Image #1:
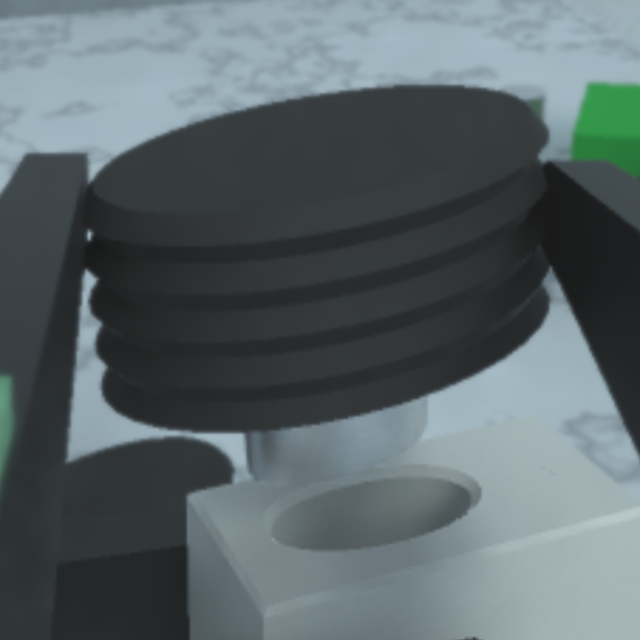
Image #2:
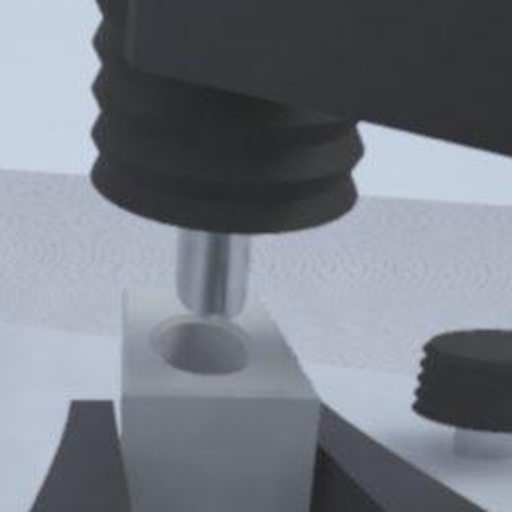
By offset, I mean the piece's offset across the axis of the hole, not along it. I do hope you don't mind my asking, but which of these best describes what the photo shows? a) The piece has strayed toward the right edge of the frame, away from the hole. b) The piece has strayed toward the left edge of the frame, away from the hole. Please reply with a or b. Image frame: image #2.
a
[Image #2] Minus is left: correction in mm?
-0.6 mm
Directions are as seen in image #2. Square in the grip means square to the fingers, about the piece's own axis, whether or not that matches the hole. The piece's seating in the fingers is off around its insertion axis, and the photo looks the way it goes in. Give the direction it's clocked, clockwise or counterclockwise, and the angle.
counterclockwise, 19°
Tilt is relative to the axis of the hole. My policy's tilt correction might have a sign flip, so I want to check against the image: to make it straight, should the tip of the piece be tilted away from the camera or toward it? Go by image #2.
The tip should be tilted toward the camera.
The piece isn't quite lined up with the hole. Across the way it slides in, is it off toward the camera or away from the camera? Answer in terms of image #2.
toward
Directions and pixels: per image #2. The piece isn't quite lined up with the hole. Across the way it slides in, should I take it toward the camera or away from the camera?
away
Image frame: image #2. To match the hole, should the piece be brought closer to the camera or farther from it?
Farther
